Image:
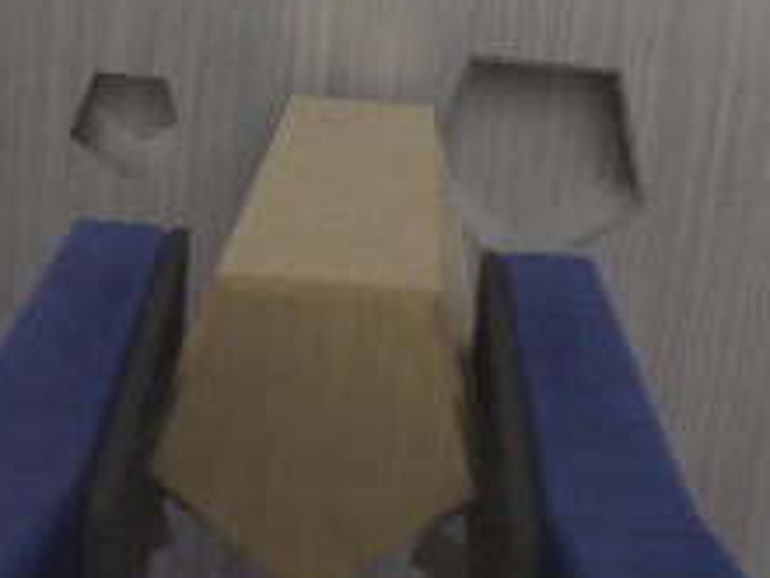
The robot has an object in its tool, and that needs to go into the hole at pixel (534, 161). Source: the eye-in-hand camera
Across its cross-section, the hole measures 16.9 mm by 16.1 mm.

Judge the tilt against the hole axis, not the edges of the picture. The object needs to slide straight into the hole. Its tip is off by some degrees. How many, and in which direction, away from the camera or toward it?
4 degrees, away from the camera.
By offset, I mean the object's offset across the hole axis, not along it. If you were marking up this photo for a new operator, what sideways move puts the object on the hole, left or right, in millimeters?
Right, 13 mm
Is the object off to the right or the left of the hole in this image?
The left
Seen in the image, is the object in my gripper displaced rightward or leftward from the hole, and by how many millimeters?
Leftward, 13 mm
